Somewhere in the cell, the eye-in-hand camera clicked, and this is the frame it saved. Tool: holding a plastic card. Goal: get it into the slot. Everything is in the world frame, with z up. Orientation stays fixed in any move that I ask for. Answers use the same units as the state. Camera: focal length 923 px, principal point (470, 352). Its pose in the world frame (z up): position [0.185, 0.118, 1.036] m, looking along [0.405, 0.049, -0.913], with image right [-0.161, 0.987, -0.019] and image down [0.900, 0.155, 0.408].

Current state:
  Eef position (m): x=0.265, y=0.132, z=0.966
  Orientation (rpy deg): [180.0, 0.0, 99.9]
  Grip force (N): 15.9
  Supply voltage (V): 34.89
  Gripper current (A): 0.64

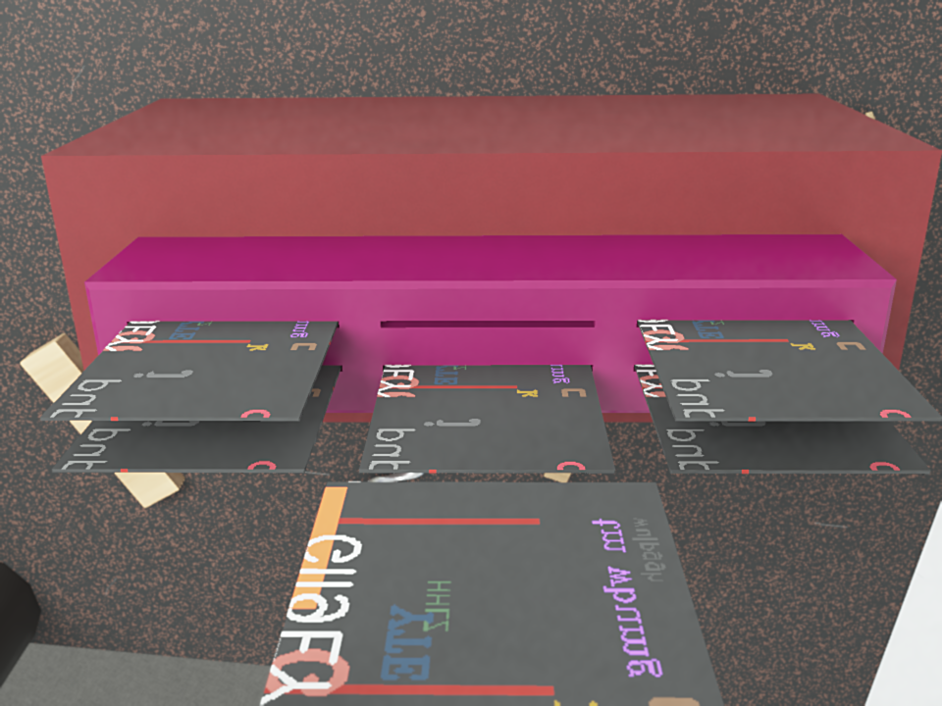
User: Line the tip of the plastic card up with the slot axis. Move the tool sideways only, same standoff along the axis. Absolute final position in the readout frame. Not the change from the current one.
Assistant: x=0.273, y=0.132, z=0.966
